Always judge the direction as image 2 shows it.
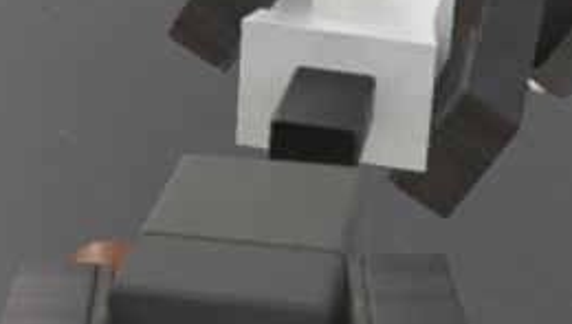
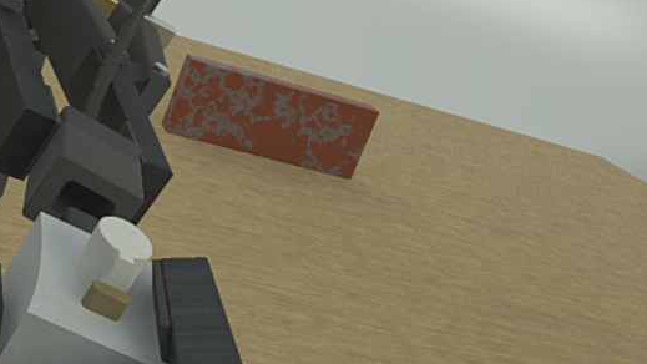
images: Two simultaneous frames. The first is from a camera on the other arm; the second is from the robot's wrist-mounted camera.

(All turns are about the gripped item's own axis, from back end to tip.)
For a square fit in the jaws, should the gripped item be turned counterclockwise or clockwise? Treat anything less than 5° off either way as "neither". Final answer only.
counterclockwise

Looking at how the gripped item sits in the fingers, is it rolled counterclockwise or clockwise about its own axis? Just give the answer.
clockwise

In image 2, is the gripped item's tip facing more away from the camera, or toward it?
away
